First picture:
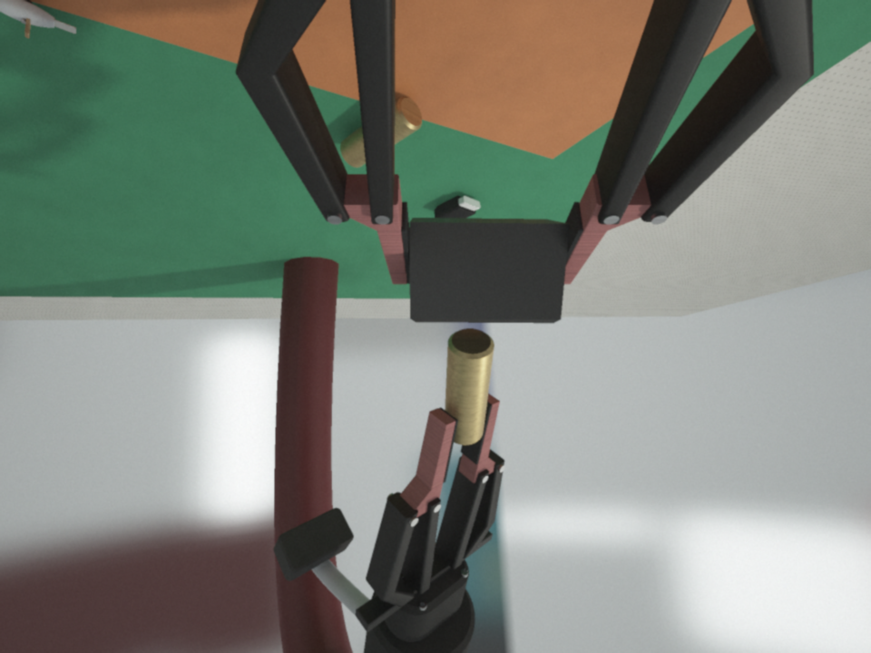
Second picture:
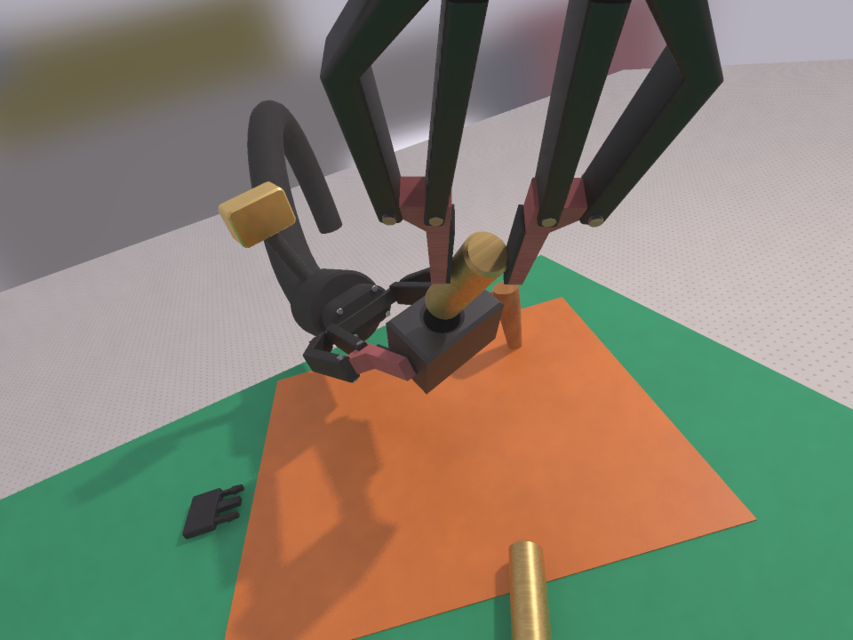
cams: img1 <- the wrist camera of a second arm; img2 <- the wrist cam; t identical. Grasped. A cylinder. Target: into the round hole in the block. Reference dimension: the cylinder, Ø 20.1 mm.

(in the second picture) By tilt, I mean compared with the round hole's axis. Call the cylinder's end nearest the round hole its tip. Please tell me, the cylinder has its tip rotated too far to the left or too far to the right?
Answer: Too far to the left.
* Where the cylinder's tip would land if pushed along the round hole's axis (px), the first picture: (472, 312)
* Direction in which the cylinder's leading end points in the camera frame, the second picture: [-0.26, 0.28, 0.92]
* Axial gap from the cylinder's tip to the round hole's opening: 12.4 mm
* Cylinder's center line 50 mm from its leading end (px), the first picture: (464, 416)
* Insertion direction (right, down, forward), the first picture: [0.01, -0.96, -0.28]
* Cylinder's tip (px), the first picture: (471, 340)
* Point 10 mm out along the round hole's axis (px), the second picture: (442, 304)
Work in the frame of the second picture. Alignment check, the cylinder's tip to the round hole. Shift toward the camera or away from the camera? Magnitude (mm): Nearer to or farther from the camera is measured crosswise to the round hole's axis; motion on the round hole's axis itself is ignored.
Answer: Away, 0.2 mm
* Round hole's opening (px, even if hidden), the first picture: (472, 312)
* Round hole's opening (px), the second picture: (442, 315)
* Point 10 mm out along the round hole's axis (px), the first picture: (471, 335)
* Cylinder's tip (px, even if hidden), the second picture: (442, 301)
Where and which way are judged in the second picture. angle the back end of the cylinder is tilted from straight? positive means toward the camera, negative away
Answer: +16°
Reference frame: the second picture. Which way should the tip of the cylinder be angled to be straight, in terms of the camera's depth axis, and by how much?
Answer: Toward the camera, 16°
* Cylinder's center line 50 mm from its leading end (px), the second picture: (477, 263)
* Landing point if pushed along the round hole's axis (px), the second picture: (441, 315)
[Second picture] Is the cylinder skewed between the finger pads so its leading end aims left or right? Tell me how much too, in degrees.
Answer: Left, 16°
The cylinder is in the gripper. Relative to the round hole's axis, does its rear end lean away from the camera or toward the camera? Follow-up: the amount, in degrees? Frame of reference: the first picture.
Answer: Away, 22°
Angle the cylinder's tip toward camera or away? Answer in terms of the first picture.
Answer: away
